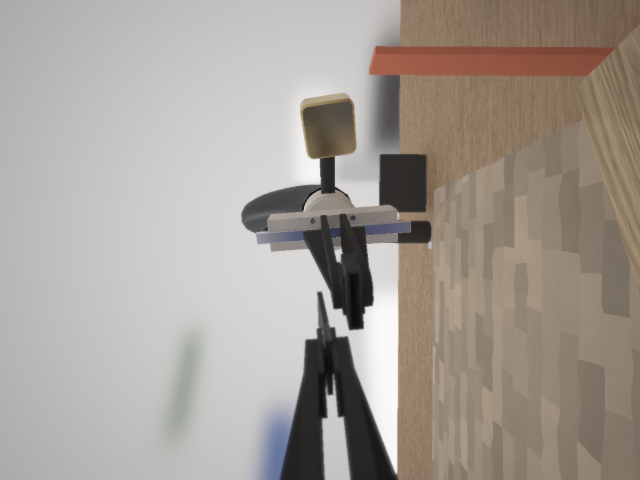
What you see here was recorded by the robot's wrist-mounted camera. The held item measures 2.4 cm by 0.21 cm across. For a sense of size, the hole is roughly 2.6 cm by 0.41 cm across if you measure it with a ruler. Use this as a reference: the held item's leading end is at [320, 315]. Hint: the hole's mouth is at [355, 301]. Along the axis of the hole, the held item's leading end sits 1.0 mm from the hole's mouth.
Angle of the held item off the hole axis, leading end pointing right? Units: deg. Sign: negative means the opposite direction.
-4

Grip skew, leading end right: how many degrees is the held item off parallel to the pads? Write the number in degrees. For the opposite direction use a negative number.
-4

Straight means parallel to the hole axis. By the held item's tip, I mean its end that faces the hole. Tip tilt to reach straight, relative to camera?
5° away from the camera.

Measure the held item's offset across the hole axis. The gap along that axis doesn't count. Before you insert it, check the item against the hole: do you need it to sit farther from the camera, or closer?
Closer

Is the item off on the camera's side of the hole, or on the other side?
the other side

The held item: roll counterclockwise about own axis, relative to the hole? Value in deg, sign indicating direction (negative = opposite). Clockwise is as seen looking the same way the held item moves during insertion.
-2

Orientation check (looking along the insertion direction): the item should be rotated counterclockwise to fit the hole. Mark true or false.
True

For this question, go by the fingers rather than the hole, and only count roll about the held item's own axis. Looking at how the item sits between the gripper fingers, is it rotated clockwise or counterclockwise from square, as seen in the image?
Clockwise

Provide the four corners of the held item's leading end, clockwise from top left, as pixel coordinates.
[317, 291], [321, 290], [323, 337], [318, 337]

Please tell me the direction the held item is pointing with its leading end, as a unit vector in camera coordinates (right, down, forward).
[-0.11, -0.34, 0.93]

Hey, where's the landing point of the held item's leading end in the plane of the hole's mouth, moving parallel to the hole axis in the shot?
[320, 313]
